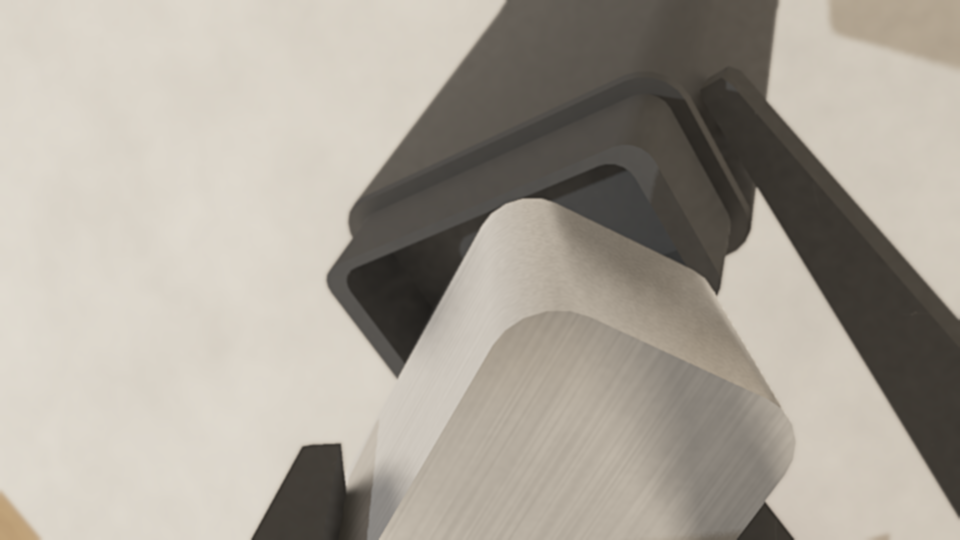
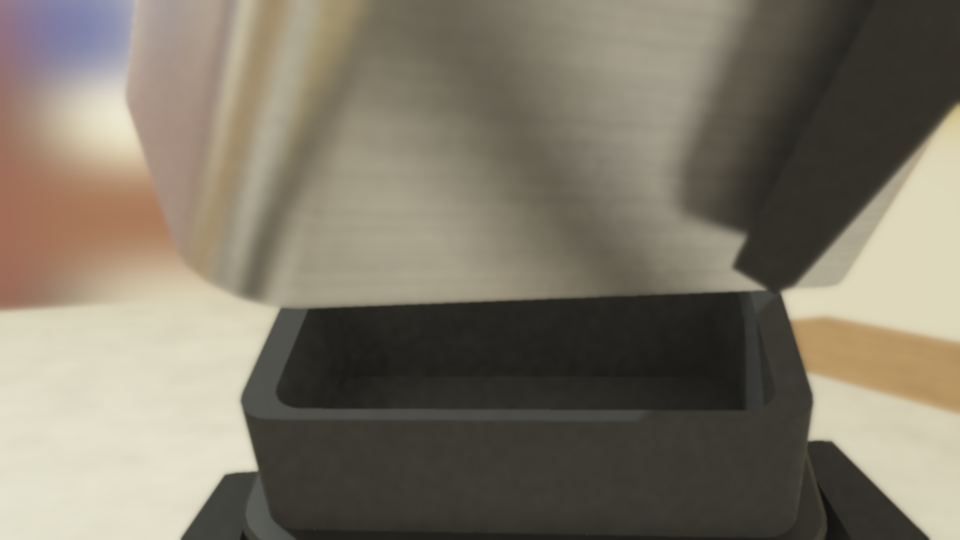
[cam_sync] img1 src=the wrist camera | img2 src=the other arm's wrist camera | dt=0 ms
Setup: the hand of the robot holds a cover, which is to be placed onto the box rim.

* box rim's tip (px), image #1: (509, 284)
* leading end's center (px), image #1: (503, 435)
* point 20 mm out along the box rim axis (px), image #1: (469, 373)
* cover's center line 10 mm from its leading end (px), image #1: (507, 481)
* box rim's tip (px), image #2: (522, 337)
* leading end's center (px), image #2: (515, 184)
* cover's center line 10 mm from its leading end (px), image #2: (555, 79)
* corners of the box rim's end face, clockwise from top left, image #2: (295, 273), (773, 268), (822, 422), (229, 418)
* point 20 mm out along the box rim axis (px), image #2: (513, 168)
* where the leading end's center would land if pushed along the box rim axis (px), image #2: (526, 389)
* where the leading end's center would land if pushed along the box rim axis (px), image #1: (544, 327)
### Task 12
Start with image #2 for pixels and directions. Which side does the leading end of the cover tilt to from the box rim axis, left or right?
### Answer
left
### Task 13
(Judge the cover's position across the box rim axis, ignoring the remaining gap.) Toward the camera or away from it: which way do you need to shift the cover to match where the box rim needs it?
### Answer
Away
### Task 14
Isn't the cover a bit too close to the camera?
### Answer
Yes
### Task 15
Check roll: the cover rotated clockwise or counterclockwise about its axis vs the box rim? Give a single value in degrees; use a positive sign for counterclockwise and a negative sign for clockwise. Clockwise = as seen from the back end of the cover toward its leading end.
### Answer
31
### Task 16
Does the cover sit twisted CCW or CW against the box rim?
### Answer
It sits twisted 31° CCW.
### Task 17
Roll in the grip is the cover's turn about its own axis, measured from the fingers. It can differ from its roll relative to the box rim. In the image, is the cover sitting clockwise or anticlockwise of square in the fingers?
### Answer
clockwise
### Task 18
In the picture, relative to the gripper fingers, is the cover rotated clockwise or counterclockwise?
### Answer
It's rotated clockwise.
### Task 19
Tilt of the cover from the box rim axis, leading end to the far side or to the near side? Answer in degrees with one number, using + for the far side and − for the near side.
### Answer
1
